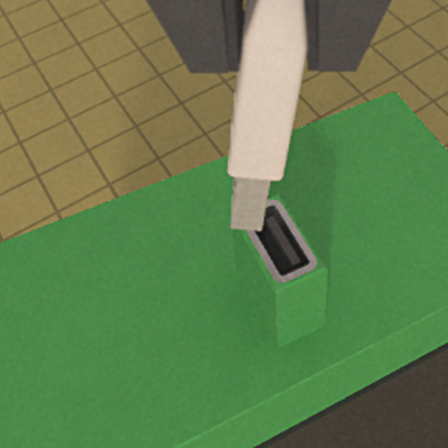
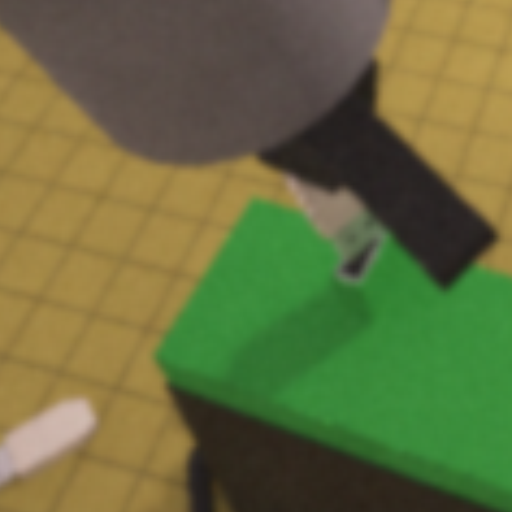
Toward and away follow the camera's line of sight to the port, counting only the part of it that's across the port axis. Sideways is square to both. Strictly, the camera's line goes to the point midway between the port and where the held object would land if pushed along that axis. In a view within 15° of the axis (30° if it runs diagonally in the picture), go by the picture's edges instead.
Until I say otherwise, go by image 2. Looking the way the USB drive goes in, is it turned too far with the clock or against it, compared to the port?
With it

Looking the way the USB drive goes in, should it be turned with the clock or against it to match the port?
Against it

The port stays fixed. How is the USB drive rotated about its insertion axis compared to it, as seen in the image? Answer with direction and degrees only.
clockwise 27 degrees

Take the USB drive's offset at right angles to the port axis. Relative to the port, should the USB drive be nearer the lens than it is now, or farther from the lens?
Farther

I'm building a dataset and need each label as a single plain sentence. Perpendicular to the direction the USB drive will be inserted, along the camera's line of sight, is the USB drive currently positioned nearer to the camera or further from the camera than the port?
It is positioned nearer to the camera.

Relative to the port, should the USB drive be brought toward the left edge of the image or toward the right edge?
It should be brought toward the left edge.

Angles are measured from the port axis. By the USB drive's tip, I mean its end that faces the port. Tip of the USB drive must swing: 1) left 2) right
1

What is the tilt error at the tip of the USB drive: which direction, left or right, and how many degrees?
Right, 7°

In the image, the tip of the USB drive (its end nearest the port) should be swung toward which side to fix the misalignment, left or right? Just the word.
left

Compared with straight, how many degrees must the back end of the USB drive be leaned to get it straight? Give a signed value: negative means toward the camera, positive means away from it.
-7°

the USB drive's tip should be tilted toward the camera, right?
no

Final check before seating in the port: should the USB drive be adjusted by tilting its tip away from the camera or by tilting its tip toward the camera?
It should be adjusted by tilting its tip 7° away from the camera.
